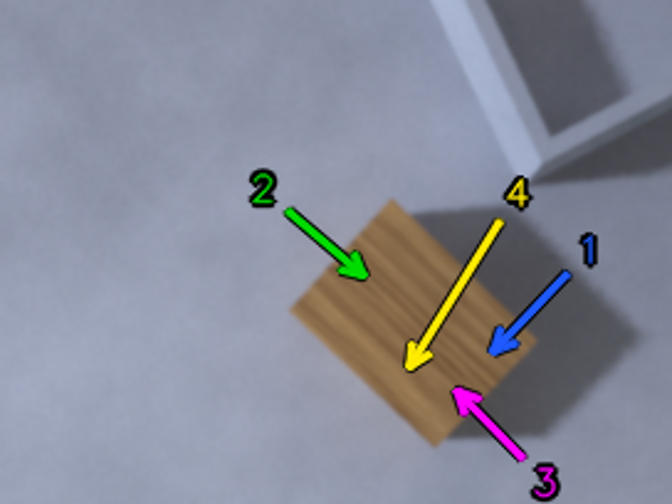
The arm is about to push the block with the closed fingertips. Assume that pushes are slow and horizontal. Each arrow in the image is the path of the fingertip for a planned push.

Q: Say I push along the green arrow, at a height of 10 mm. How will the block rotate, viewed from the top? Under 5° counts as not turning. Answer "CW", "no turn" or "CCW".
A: no turn
